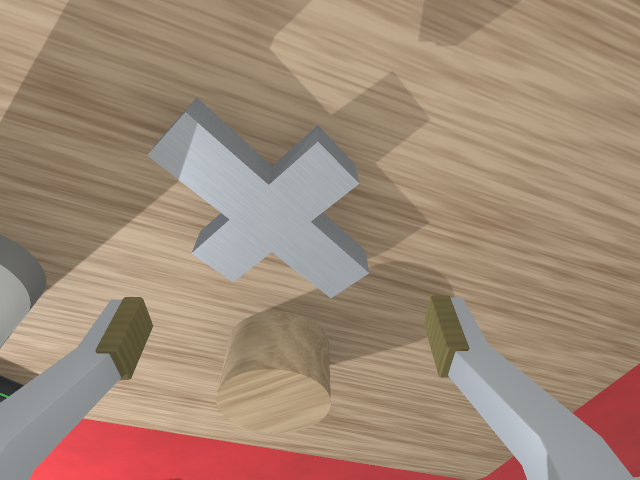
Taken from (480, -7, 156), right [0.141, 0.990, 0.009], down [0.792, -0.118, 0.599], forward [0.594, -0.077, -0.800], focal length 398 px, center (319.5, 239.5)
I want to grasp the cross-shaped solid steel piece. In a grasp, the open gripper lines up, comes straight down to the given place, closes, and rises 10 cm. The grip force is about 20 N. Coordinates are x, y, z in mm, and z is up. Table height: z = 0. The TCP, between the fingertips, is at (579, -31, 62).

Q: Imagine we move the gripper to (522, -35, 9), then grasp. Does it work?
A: No
